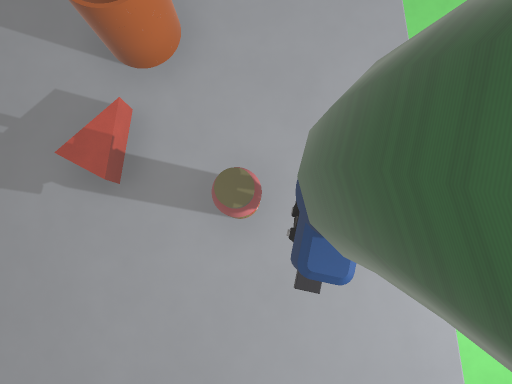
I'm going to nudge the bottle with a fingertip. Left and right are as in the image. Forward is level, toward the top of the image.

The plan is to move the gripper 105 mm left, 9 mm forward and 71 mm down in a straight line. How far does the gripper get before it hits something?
About 33 mm
